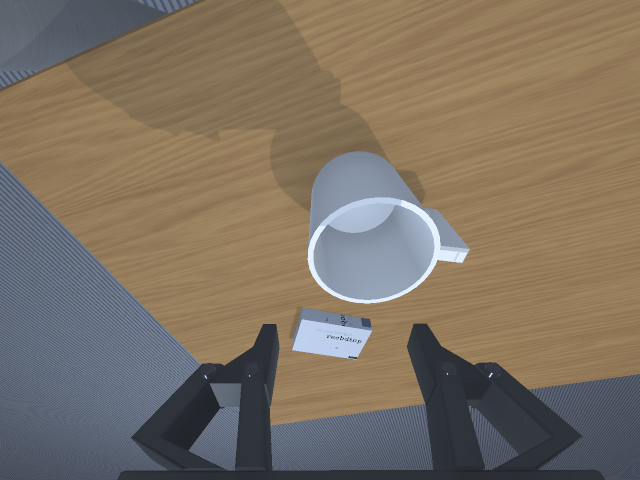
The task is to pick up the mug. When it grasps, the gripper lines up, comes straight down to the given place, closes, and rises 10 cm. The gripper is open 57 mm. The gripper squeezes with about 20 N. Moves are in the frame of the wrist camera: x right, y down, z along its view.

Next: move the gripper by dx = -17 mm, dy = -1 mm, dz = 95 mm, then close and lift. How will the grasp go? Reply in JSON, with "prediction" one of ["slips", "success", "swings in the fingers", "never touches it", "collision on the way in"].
{"prediction": "collision on the way in"}

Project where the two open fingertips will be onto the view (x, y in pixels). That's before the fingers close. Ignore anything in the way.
(275, 290) and (347, 290)

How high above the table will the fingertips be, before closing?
72 mm

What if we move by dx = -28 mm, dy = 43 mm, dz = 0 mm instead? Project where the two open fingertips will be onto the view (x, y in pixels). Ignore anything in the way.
(214, 434) and (346, 434)

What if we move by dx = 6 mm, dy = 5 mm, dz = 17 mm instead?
(295, 333) and (410, 333)

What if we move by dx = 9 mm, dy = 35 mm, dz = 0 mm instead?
(297, 416) and (429, 416)

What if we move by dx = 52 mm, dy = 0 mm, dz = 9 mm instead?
(392, 328) and (514, 327)

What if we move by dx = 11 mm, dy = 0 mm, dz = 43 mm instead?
(307, 309) and (402, 309)

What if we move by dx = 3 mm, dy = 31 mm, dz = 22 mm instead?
(290, 379) and (400, 379)

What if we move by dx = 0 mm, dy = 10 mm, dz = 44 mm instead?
(289, 326) and (384, 325)

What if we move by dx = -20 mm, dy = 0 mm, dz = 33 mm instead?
(252, 314) and (353, 313)
